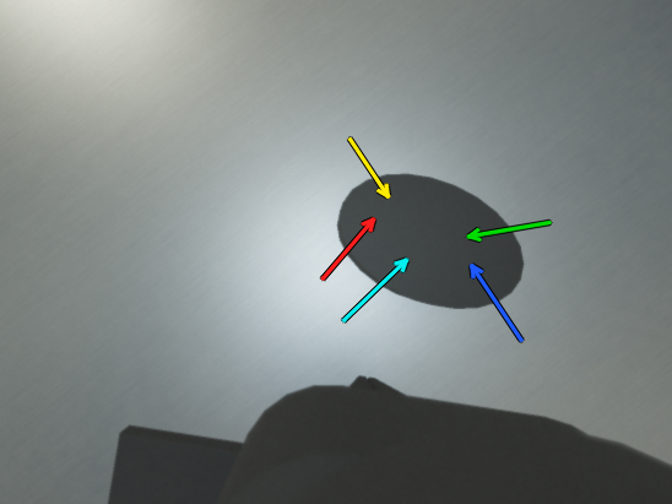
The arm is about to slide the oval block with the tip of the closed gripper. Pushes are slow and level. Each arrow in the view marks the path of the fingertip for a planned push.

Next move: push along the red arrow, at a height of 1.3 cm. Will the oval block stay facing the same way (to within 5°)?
No
